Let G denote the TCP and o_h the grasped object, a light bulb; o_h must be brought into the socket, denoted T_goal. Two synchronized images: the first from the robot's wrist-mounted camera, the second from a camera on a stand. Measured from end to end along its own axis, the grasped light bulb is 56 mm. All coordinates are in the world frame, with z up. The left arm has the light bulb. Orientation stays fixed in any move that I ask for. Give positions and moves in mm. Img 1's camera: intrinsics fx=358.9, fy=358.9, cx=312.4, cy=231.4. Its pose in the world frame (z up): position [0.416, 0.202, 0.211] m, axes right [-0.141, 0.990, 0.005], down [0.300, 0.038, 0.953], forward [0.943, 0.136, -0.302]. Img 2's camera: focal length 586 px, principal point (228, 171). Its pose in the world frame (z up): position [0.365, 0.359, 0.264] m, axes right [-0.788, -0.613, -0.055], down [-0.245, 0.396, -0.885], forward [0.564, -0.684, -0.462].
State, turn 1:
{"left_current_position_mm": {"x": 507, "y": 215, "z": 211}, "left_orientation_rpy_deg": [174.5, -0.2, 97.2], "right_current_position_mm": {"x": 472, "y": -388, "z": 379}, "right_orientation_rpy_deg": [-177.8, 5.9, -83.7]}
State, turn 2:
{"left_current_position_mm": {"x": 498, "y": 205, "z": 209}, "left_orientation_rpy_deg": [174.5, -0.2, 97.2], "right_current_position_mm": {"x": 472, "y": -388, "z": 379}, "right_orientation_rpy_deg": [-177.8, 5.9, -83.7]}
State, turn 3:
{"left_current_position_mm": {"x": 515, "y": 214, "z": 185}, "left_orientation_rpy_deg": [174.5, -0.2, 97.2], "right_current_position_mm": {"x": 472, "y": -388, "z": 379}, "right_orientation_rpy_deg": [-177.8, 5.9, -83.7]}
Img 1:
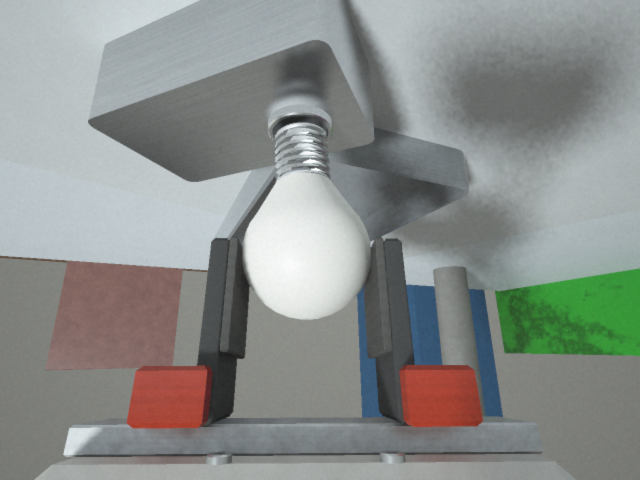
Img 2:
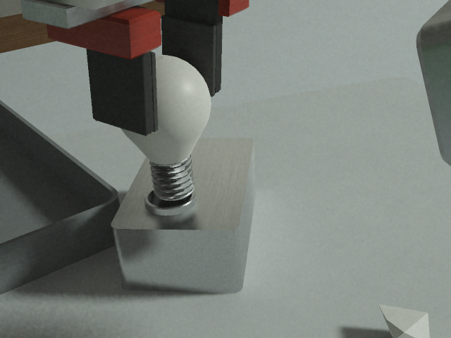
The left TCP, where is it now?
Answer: {"x": 515, "y": 214, "z": 185}
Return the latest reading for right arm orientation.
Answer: [-177.8, 5.9, -83.7]
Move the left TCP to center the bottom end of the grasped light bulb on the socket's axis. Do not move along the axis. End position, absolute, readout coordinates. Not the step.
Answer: {"x": 518, "y": 214, "z": 185}
